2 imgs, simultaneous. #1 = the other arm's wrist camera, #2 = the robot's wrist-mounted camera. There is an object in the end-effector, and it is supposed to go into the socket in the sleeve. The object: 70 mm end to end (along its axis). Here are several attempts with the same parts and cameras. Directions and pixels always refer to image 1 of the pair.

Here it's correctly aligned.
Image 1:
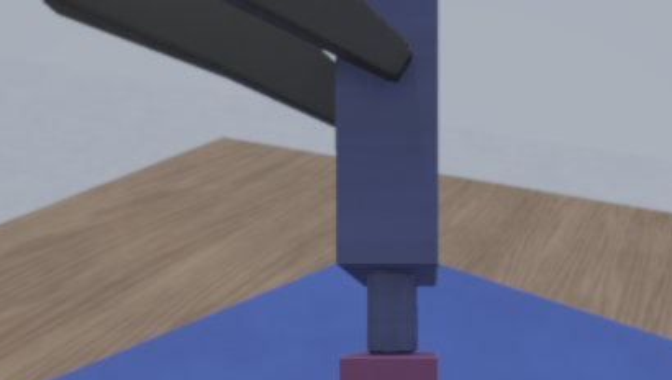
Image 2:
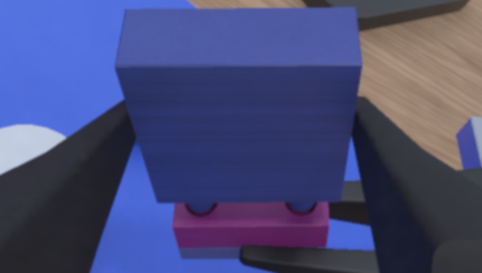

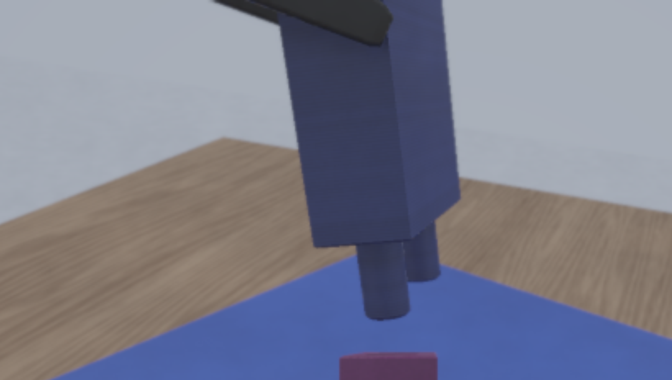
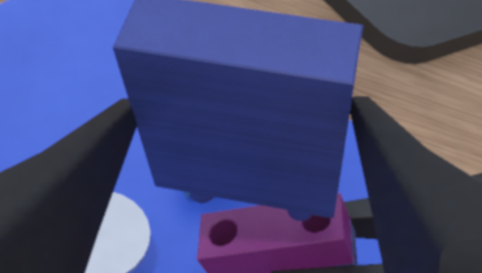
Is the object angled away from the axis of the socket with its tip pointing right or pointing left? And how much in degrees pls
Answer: 7° right

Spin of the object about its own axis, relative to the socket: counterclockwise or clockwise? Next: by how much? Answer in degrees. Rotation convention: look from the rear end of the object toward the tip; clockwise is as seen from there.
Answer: 12° clockwise

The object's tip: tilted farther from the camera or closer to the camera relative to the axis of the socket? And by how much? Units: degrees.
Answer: 15° farther
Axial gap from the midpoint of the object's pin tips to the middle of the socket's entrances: 11 mm

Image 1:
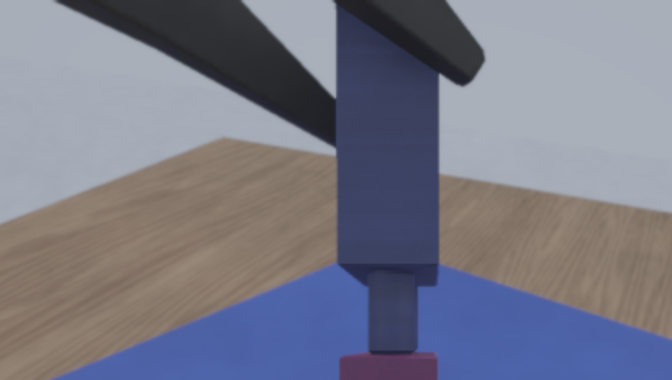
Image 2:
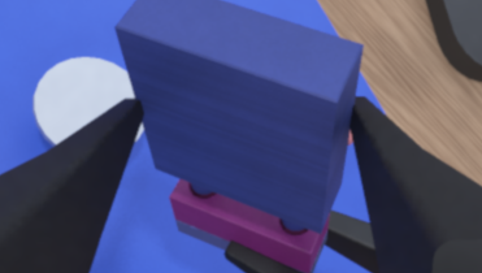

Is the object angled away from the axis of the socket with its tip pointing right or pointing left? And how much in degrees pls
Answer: 0°

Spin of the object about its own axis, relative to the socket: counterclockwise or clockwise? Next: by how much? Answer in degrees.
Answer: 0°

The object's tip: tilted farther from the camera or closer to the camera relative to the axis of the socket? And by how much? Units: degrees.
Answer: 0°
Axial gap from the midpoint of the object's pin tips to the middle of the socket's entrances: 0 mm
